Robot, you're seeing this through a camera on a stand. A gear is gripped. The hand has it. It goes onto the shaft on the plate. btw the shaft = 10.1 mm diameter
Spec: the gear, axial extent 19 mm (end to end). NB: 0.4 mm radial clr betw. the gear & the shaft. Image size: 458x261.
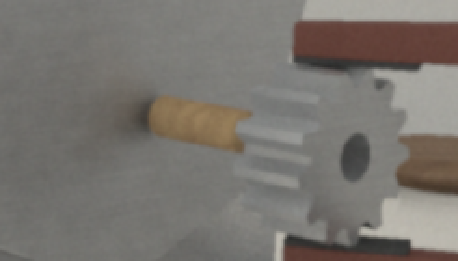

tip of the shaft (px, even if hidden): (251, 133)
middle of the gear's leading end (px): (290, 144)
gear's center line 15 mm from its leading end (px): (342, 155)
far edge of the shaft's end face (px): (259, 134)
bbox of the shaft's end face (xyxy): [242, 120, 260, 146]
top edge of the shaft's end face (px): (254, 120)
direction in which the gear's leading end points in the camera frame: [-0.70, -0.12, 0.70]
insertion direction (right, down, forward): [-0.70, -0.12, 0.70]
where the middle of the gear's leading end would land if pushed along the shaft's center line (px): (248, 136)

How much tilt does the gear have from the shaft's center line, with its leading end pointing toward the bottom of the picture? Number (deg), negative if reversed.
0.0
